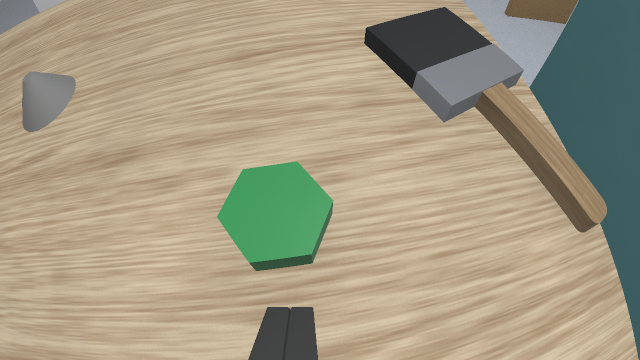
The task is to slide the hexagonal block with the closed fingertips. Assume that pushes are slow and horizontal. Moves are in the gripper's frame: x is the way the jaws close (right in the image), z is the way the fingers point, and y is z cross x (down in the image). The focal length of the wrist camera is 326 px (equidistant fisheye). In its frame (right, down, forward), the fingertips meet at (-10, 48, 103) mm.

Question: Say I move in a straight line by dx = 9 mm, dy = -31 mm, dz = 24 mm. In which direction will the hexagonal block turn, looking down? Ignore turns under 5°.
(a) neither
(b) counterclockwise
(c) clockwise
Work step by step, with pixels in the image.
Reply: The push goes from (290, 321) to (314, 215).
In the image, it goes mostly up.
The center of mass is at (276, 215).
The push's line passes right of the center of mass.
Pushing up, right of the center of mass, turns it counterclockwise.
Answer: b
